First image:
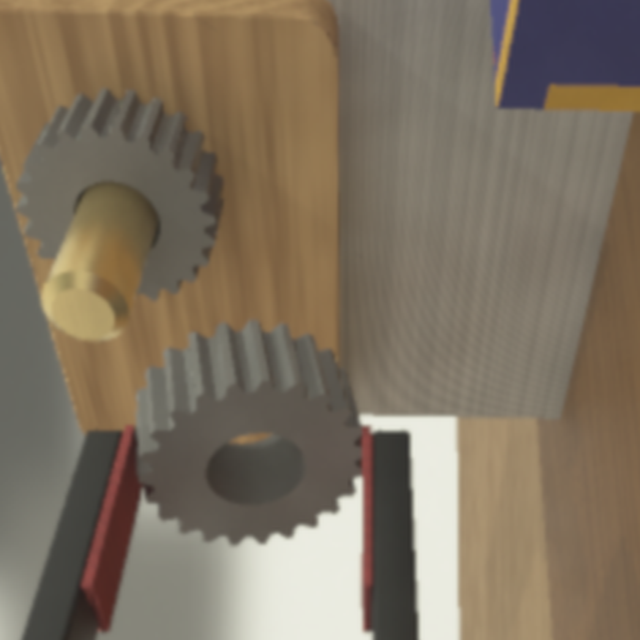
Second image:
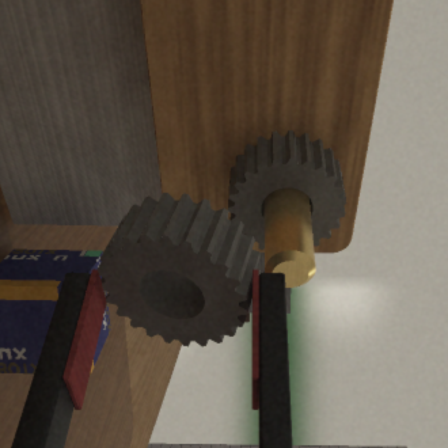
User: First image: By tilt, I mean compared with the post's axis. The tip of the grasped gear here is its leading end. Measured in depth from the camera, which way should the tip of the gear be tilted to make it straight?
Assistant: Toward the camera
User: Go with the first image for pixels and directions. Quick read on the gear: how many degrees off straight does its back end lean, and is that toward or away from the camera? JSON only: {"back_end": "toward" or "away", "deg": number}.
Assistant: {"back_end": "toward", "deg": 4}
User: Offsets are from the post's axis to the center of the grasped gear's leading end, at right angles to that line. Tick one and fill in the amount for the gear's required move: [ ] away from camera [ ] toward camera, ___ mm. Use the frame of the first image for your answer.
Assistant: Toward camera, 4 mm
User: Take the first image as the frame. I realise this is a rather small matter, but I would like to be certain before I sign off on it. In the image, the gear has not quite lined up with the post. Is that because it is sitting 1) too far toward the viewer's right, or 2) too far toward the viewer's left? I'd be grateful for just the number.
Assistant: 1
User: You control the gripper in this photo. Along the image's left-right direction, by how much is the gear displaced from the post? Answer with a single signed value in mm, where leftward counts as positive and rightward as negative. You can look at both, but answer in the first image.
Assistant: -27 mm
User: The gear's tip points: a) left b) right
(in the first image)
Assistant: a
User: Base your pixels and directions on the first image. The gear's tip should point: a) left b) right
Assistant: b
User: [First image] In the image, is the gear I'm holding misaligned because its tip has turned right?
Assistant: No
